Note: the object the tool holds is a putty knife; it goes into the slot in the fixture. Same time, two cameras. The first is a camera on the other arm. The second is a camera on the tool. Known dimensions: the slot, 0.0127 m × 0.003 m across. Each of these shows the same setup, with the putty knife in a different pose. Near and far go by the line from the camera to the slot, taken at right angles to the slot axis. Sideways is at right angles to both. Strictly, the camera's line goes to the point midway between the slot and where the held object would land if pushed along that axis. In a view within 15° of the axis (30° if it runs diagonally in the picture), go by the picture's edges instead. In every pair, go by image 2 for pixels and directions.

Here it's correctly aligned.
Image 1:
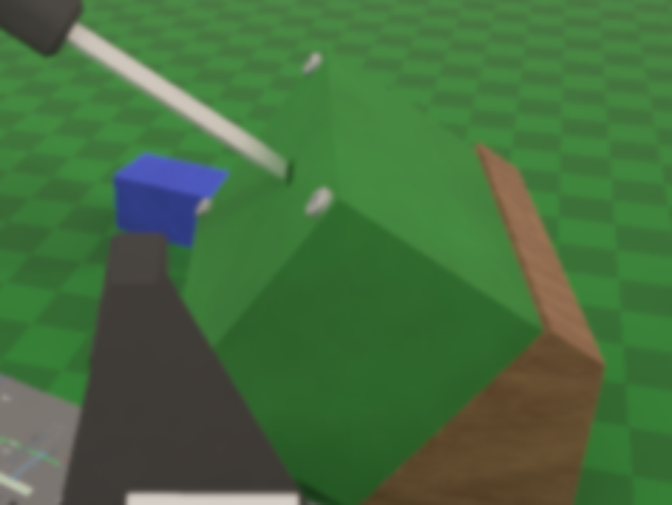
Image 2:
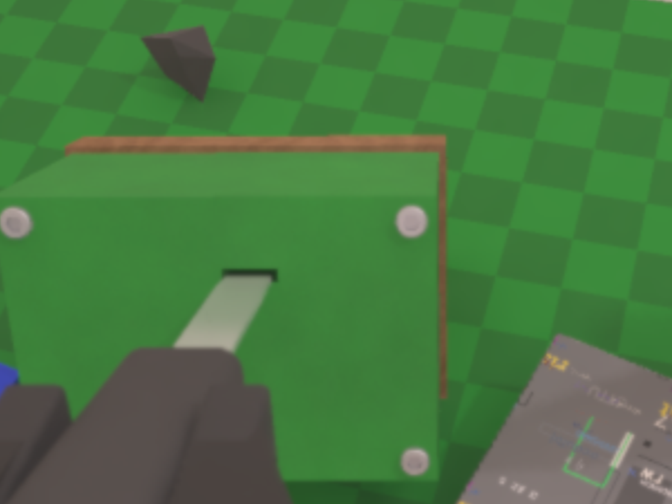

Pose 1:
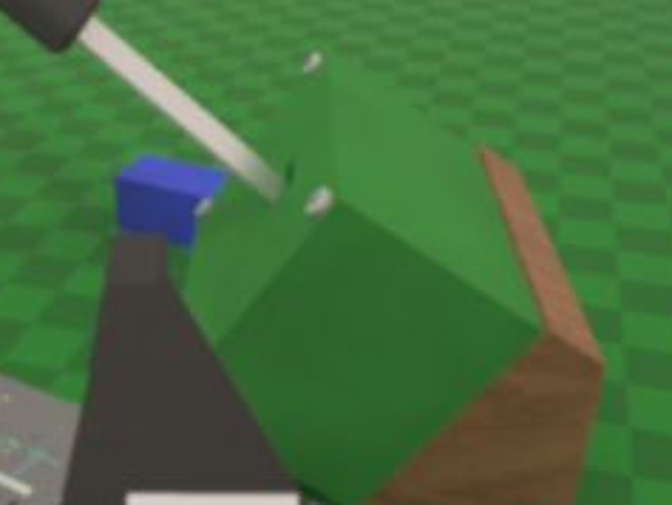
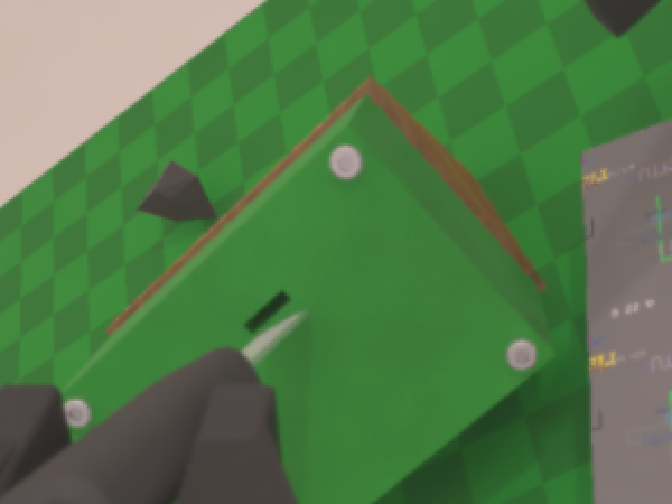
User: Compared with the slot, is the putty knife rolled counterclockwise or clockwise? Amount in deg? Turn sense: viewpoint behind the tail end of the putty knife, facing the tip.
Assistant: Clockwise, 12.6 deg

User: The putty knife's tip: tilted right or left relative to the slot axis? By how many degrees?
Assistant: Right, 7.1 deg

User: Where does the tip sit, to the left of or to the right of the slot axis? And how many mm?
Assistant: Right, 5.3 mm

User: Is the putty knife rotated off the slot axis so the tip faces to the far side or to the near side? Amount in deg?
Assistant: Far side, 3.2 deg

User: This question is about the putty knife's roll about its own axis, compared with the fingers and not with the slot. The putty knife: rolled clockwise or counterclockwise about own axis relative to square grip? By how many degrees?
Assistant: Counterclockwise, 28.6 deg
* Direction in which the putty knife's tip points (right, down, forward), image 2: [0.10, -0.29, 0.95]

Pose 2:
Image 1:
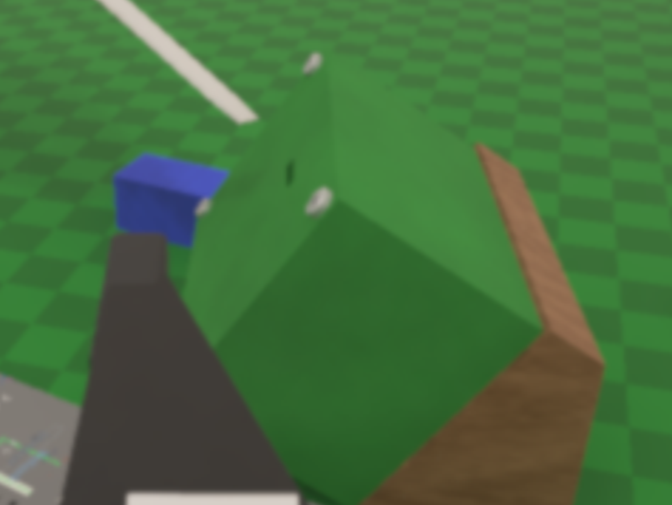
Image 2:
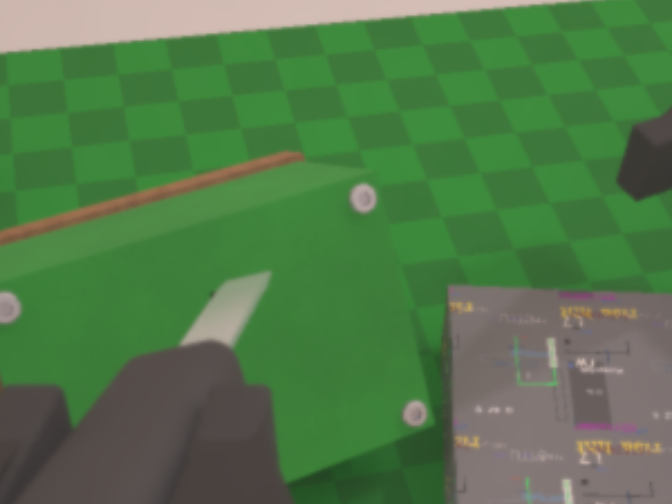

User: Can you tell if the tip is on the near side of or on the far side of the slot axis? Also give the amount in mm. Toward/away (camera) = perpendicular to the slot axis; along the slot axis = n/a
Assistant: Near side, 4.0 mm

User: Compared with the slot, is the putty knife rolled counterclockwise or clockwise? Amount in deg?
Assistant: Counterclockwise, 1.5 deg

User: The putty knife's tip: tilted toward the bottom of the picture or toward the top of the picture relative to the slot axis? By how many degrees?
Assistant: Up, 19.1 deg

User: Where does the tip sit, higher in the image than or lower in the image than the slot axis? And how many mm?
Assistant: Higher, 4.1 mm

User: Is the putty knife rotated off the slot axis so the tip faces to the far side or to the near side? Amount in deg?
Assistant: Far side, 20.5 deg

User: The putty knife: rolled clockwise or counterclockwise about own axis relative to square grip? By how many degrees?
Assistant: Counterclockwise, 13.1 deg
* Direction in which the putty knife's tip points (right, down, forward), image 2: [0.02, -0.39, 0.92]

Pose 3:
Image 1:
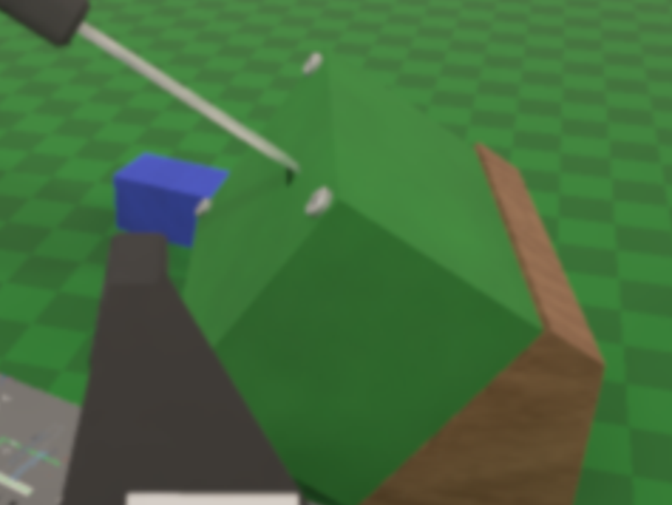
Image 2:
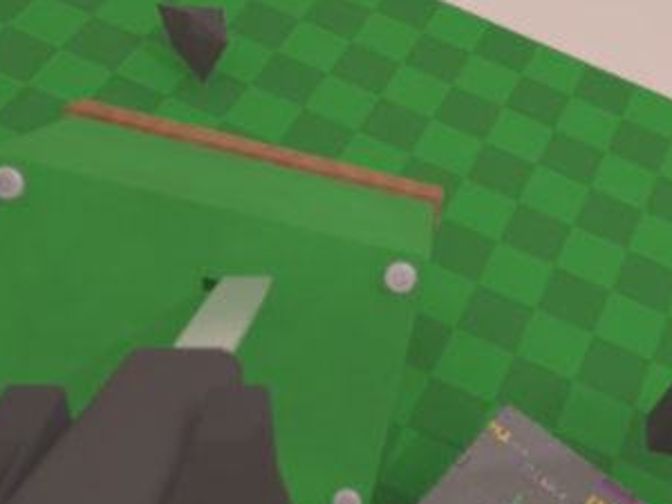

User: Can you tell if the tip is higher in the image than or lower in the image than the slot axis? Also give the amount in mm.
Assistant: Higher, 3.0 mm

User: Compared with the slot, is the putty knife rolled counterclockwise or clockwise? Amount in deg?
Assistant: Counterclockwise, 14.1 deg

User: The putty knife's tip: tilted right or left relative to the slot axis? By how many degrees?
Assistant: 0.0 deg

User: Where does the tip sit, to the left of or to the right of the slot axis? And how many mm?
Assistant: Right, 4.5 mm

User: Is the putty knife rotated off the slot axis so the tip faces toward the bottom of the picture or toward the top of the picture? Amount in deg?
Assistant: 0.0 deg

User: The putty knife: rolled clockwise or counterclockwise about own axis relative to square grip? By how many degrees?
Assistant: 0.0 deg
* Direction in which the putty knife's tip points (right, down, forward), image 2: [0.02, -0.39, 0.92]

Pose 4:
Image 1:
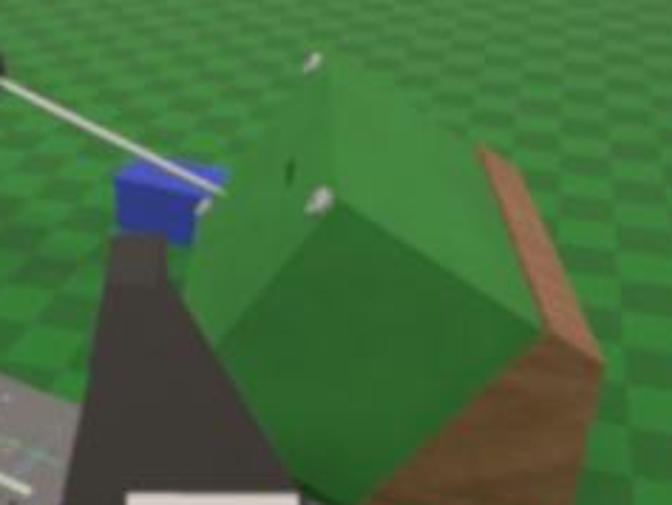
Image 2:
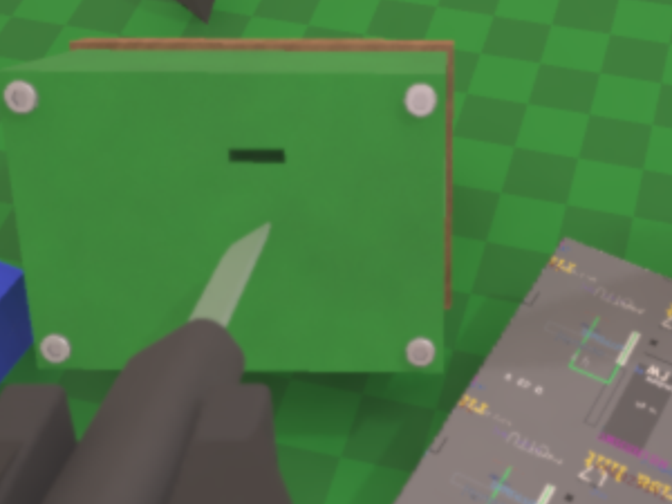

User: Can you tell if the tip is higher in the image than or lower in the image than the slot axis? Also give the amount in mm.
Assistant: Lower, 15.3 mm

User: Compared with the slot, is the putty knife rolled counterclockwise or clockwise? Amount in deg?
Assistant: Counterclockwise, 32.2 deg

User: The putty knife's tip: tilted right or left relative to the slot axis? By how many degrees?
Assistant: Right, 0.6 deg

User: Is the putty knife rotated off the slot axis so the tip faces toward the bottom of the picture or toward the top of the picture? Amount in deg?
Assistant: Up, 6.3 deg

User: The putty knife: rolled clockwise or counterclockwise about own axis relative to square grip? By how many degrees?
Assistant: Counterclockwise, 31.6 deg
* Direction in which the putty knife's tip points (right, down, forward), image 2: [0.03, -0.49, 0.87]

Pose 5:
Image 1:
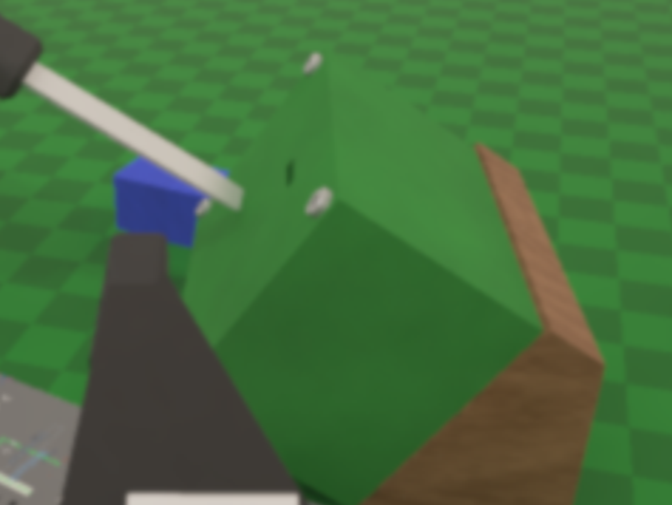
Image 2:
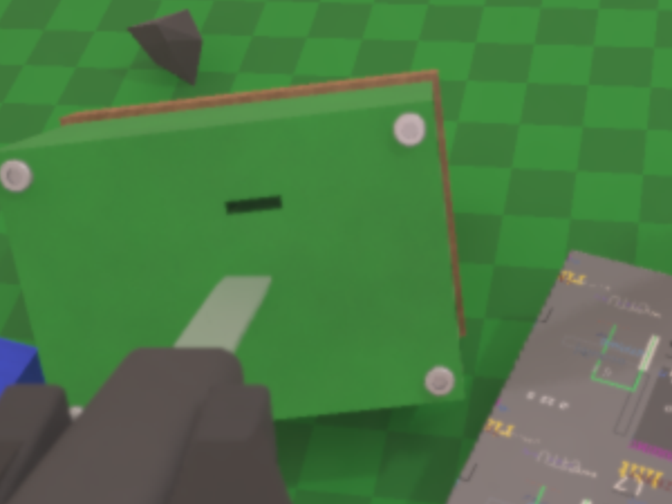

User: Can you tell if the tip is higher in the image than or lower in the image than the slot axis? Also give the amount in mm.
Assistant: Lower, 15.3 mm

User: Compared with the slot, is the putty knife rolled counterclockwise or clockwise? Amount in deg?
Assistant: Clockwise, 6.1 deg

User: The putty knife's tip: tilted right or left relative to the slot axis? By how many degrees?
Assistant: Right, 1.0 deg

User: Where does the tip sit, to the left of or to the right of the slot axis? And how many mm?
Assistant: Left, 1.3 mm

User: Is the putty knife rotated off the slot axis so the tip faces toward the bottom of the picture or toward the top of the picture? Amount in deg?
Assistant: Up, 1.9 deg

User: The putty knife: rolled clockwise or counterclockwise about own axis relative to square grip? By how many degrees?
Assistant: 0.0 deg
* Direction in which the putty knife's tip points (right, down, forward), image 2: [0.02, -0.39, 0.92]
